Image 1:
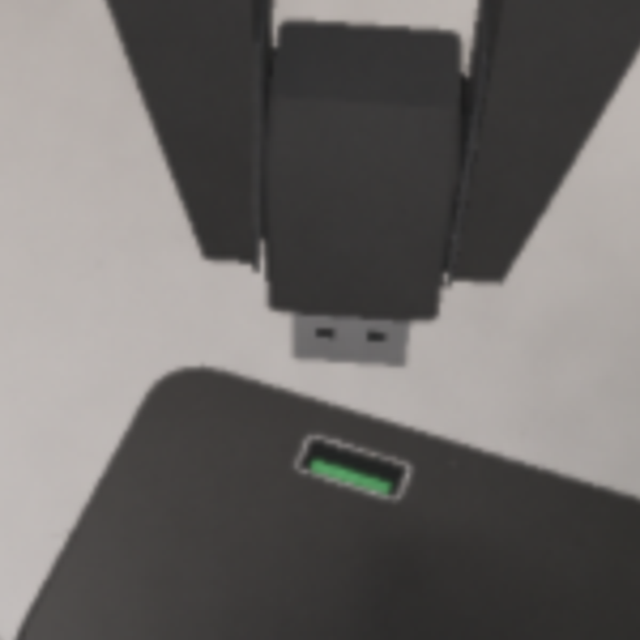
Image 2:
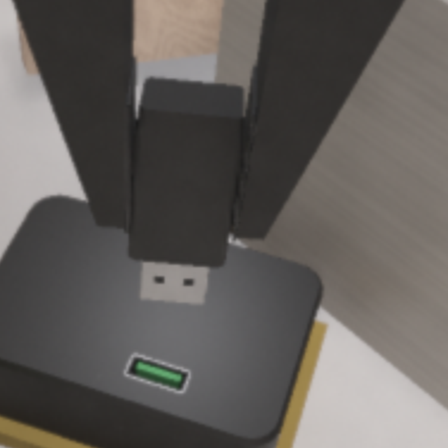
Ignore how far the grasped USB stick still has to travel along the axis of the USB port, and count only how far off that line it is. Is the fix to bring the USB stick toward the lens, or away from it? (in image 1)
Away from the lens, 2.5 mm.

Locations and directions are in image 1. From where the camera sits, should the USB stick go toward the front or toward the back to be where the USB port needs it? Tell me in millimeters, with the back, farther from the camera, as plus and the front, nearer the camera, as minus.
+2.5 mm

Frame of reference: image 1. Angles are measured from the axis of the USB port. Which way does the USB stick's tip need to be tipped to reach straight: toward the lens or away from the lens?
Toward the lens, by 7°.

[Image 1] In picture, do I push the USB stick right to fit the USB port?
Yes

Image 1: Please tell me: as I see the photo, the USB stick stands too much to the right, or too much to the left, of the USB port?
Too much to the left

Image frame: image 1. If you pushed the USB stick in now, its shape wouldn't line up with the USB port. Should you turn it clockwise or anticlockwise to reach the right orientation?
Turn it clockwise.
